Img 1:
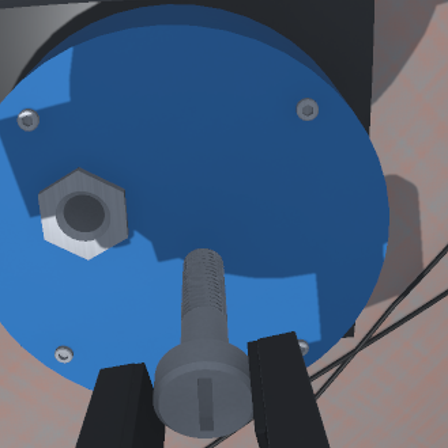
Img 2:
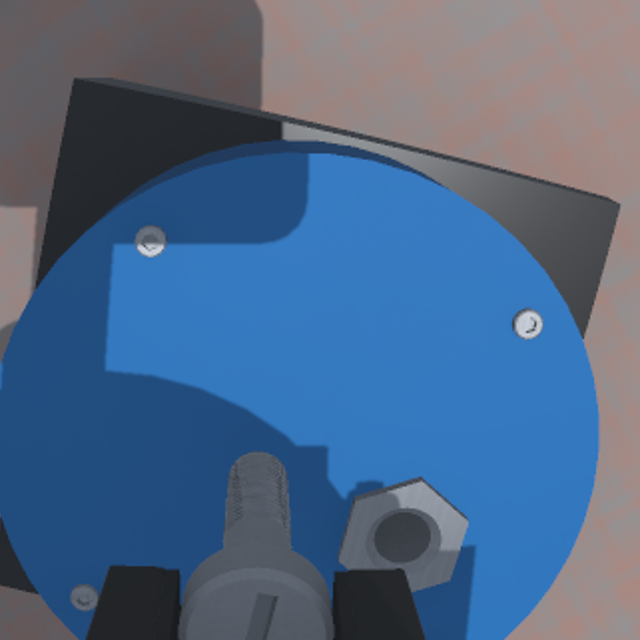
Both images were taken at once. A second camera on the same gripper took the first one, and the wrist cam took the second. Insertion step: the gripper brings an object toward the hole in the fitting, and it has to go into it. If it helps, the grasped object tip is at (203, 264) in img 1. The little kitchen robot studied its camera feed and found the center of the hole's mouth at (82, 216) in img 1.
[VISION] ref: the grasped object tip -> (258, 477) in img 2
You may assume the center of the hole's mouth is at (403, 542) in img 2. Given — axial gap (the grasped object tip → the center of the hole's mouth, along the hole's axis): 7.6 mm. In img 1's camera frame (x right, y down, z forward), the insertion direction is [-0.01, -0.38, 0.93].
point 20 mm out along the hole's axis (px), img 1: (69, 256)
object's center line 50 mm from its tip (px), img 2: (256, 636)
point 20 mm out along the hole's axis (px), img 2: (419, 596)
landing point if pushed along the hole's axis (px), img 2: (258, 460)
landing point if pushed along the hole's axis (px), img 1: (202, 249)

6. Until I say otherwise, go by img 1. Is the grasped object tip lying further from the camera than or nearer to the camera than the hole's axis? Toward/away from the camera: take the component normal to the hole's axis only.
further

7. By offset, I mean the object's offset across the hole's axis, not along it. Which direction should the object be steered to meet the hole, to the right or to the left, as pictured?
It should be steered to the left.

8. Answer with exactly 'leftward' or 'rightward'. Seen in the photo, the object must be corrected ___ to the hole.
leftward

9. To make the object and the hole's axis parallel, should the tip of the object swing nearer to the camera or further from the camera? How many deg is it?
0°
